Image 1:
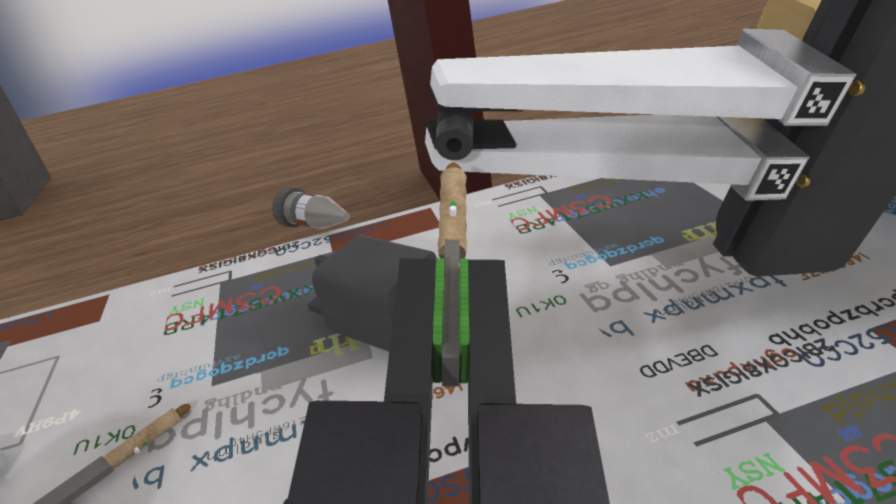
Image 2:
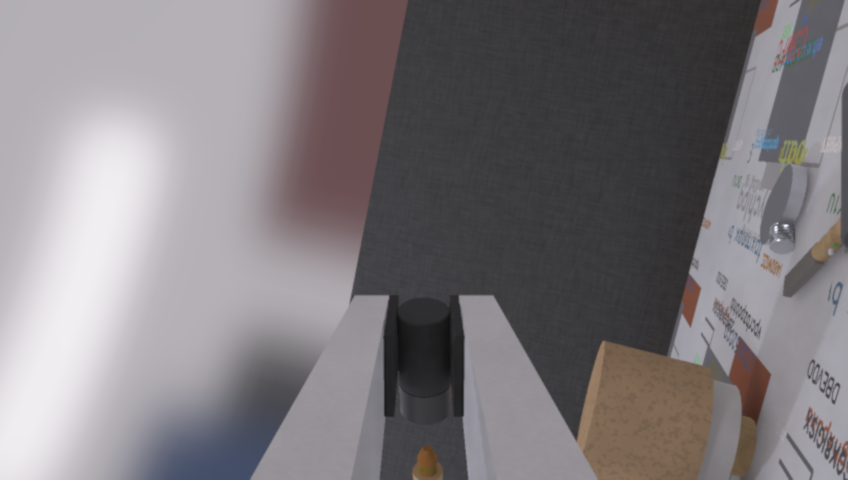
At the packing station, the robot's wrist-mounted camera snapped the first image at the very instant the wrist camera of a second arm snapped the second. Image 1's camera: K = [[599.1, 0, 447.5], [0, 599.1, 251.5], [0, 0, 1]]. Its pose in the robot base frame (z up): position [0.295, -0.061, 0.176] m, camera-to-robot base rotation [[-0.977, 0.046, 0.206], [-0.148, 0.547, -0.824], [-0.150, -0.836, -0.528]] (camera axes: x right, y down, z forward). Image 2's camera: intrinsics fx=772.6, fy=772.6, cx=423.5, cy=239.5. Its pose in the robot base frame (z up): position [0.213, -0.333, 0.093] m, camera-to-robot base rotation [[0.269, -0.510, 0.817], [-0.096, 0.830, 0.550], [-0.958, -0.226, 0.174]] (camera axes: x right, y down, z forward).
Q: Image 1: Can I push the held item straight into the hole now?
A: Yes. It's lined up and straight, so push it straight in.
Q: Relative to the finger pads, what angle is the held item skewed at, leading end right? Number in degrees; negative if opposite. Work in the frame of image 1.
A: 0
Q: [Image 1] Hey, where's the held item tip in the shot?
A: (453, 165)
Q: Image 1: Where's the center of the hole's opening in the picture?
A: (454, 145)
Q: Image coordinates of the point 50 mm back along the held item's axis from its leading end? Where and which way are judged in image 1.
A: (451, 301)
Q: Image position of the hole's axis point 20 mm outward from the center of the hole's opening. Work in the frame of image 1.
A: (452, 186)
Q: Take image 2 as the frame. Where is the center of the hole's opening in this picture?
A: (425, 409)
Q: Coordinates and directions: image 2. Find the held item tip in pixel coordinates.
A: (426, 448)
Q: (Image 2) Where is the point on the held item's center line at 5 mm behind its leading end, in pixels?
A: (427, 466)
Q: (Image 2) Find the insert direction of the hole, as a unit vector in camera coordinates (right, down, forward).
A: [-0.02, -0.90, -0.43]
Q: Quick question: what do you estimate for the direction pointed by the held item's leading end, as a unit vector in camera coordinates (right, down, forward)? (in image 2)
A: [-0.03, -0.91, -0.42]
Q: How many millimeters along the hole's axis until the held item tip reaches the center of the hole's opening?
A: 10 mm
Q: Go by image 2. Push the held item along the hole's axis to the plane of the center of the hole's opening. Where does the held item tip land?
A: (425, 410)
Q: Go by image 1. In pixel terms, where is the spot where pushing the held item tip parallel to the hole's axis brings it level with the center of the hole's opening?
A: (454, 145)
